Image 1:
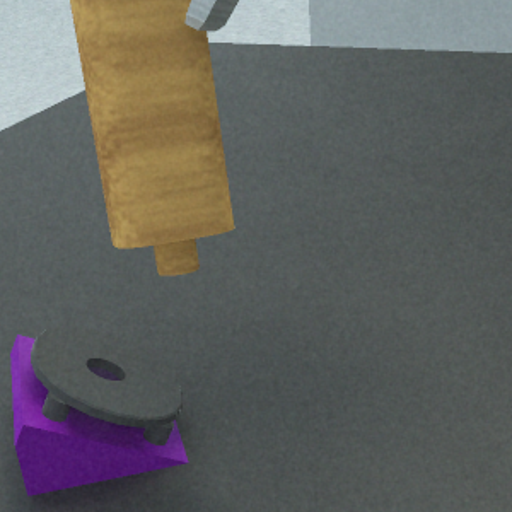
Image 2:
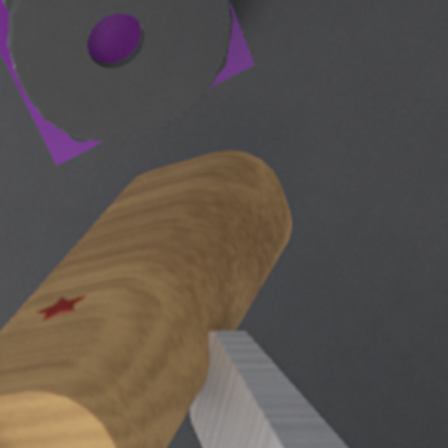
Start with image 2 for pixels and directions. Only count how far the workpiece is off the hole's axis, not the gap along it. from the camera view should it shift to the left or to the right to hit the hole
to the left
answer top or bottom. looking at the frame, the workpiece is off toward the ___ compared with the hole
bottom
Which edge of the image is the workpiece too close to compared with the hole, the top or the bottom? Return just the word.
bottom
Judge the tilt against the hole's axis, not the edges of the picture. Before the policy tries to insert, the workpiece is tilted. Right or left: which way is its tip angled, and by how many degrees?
Right, 32 degrees
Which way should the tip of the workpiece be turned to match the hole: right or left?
Left
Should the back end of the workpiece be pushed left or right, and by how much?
Right, 32°
